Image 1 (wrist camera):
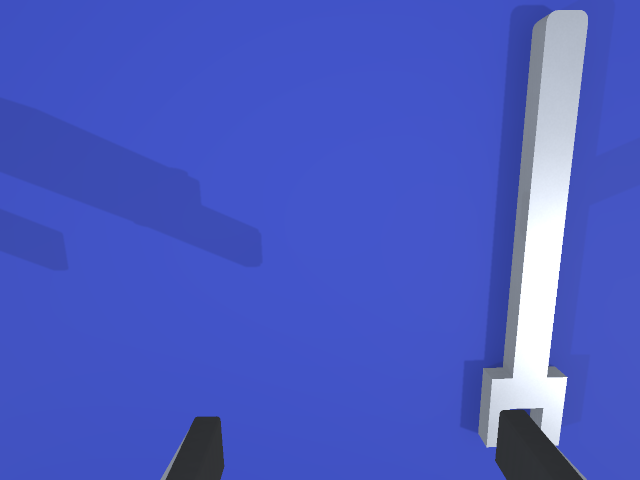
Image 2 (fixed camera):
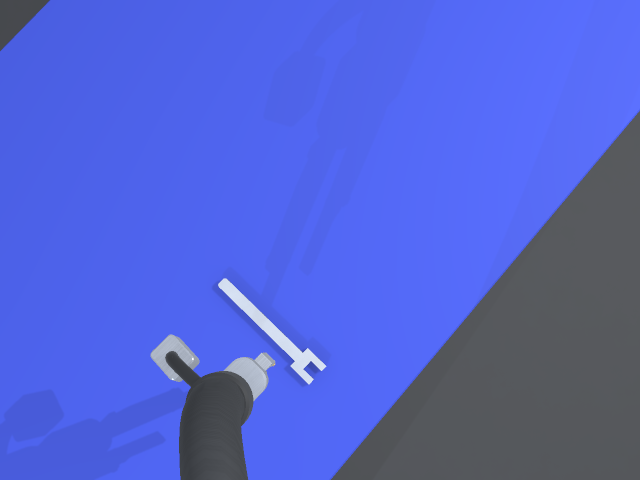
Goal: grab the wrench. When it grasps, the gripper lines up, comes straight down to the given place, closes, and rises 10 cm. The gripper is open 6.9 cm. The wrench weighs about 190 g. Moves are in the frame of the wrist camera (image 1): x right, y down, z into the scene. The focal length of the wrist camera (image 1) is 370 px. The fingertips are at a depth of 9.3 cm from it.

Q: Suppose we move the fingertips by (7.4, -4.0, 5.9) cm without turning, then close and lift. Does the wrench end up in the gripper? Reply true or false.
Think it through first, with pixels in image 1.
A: Open fingertips: (440, 266) and (607, 263)
Their height above the table: 0.3 cm
Way in: clear.
The fingers overlap it by 0.5 cm from their tips.
Width at the pads: 1.3 cm
Once gripped, the pads press on it head-on.
Weight: about 190 g
Center of mass: (534, 271), 0.3 cm horizontally from the middle of where it's gripped
The pads can hold that.
Answer: true

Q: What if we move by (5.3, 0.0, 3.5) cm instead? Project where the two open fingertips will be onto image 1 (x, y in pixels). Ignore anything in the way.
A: (404, 387) and (603, 382)

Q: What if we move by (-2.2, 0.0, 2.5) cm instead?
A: (173, 398) and (389, 394)

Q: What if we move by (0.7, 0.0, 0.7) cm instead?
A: (254, 427) and (509, 422)

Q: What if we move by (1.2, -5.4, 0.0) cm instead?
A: (270, 228) and (543, 223)

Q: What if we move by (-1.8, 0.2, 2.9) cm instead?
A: (191, 400) and (400, 395)

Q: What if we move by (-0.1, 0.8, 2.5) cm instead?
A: (239, 423) and (455, 418)
